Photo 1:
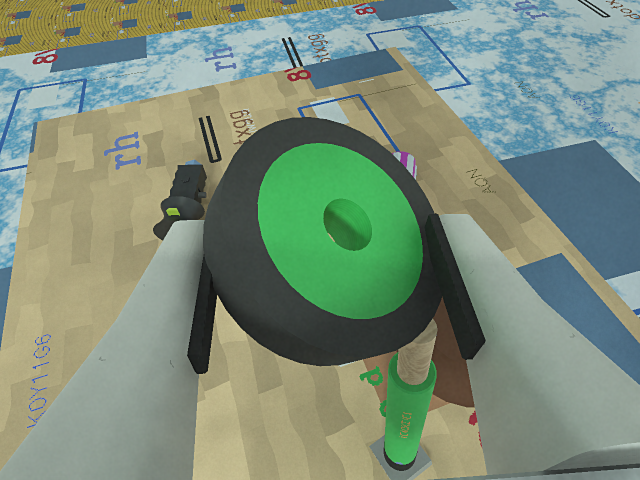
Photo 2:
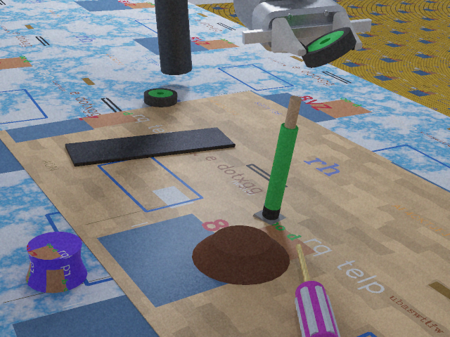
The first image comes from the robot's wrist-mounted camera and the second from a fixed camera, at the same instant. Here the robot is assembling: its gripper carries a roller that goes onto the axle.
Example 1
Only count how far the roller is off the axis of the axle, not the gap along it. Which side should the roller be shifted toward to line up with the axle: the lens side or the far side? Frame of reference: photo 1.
the far side

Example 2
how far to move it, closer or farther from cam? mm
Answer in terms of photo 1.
farther, 5.9 mm

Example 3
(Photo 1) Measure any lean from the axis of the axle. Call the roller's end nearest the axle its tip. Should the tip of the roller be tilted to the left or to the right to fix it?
The tip should be tilted to the right.

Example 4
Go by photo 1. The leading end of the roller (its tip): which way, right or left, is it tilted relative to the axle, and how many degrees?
Left, 35°

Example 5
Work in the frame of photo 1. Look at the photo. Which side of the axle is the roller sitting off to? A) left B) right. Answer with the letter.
A

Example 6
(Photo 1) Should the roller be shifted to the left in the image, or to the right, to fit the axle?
It should be shifted to the right.

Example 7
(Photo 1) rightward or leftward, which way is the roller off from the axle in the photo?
leftward

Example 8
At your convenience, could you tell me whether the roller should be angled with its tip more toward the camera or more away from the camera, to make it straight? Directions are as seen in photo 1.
Toward
